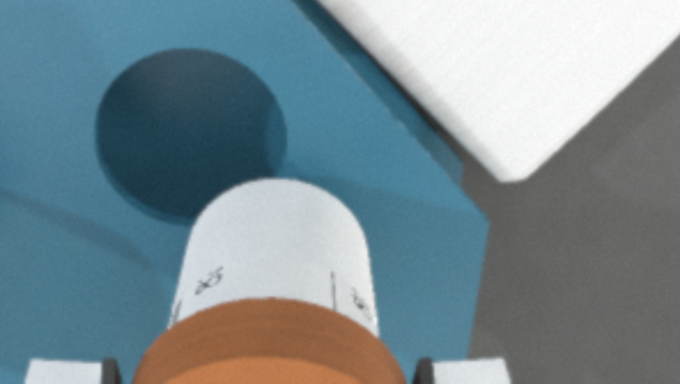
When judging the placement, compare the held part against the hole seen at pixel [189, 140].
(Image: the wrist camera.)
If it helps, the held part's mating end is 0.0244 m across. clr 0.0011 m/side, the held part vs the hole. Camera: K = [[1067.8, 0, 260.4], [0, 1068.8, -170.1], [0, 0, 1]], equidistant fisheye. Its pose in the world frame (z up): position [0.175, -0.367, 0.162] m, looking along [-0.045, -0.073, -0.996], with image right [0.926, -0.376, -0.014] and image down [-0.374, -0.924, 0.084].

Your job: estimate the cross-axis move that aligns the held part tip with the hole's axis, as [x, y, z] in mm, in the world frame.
[-5.2, 18.9, 0.0]
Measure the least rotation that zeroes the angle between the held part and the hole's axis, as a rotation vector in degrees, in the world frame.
[2, 1, 0]
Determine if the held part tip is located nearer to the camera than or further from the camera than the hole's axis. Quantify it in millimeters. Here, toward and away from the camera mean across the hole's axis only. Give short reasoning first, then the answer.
Tip at (277, 257), hole at (189, 140)
Gap along the axis ≈ 4.7 mm
Pushed straight in, it lands at (277, 242)
Its miss has a component of 93.7 px further from the camera
Scale that way ≈ 6.49 px/mm
Offset = 93.7 / 6.49 = 14.4 mm
Answer: further, 14.4 mm
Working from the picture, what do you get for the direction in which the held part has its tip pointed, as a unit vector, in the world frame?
[0.01, -0.03, -1.00]
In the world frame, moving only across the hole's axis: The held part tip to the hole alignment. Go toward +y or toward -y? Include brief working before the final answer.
Move to the right ≈ -13.3 mm, along [0.89, -0.46, 0.00]
Move further from the camera ≈ -14.4 mm, along [-0.46, -0.89, 0.00]
y: -13.3 × -0.46 + -14.4 × -0.89 = 18.9 mm
Answer: +y
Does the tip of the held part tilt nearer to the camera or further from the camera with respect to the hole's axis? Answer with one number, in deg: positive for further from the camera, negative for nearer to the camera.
1
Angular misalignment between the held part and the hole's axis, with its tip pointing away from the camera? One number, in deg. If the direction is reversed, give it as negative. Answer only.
1
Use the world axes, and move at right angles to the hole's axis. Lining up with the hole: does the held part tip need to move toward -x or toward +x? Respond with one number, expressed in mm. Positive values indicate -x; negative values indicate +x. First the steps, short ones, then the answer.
Move to the right ≈ -13.3 mm, along [0.89, -0.46, 0.00]
Move further from the camera ≈ -14.4 mm, along [-0.46, -0.89, 0.00]
x: -13.3 × 0.89 + -14.4 × -0.46 = -5.2 mm
Answer: 5.2
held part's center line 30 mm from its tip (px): (271, 372)
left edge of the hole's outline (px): (93, 129)
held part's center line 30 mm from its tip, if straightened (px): (277, 378)
